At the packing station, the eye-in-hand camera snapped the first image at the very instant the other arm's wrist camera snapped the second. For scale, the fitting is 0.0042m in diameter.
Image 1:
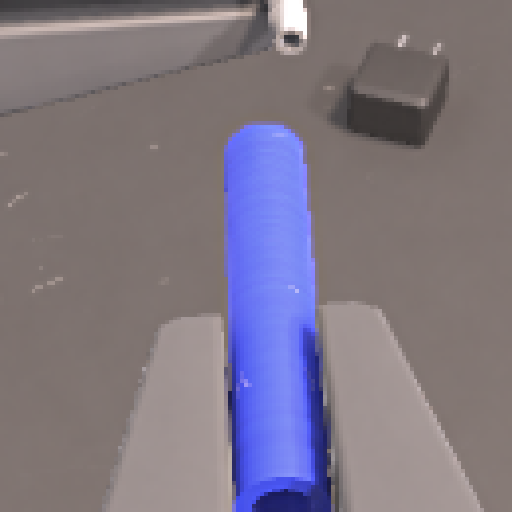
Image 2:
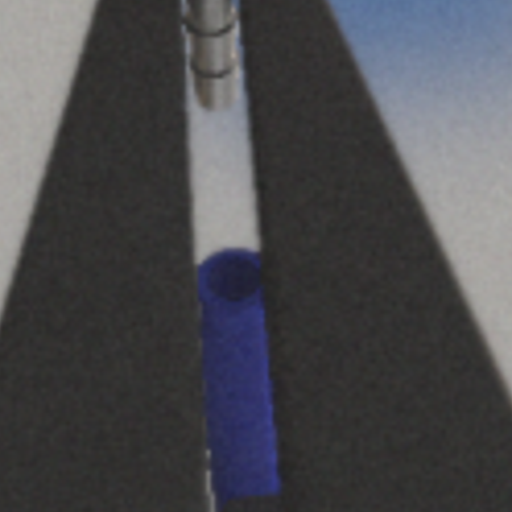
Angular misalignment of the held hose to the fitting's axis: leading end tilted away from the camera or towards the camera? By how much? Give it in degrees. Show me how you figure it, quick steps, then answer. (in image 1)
If it were straight, the held hose would be seen about 37° from end-on
It's seen about 37° from end-on
Its rear end leans 37 - 37 = 0°
=> 0°
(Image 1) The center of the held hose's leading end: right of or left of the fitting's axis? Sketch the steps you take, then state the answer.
Leading end at [263, 154], fitting at [290, 41]
Gap along the axis ≈ 19.1 mm
Pushed straight on, it lands at [253, 41]
Its miss has a component of 37.1 px left
Scale that way ≈ 9.96 px/mm
Offset = 37.1 / 9.96 = 3.7 mm
=> left
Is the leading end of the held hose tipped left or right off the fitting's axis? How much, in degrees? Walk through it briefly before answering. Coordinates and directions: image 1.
Leading end at [263, 154]
30 mm back along its center line: [275, 381]
If it were straight, that would be at [285, 380]
The difference has a component of 9.8 px left
At about 12.77 px/mm, that's 9.8 / 12.77 = 0.8 mm
Its rear end leans asin(0.8 / 30) = 2° that way, so its leading end points right
=> 2° right
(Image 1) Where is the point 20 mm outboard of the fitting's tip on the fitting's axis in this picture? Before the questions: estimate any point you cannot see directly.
[305, 159]
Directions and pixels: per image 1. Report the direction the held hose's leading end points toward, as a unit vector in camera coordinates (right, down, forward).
[-0.09, -0.62, 0.78]
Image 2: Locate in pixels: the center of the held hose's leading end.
[234, 278]
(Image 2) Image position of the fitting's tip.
[216, 96]
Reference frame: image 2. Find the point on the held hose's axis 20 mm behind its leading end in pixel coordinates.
[243, 414]
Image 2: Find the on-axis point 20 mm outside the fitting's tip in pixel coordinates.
[227, 249]
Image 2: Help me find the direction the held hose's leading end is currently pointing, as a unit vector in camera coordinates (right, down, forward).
[-0.01, -0.79, -0.62]
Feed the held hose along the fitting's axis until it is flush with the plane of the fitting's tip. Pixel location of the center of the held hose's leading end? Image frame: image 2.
[224, 132]
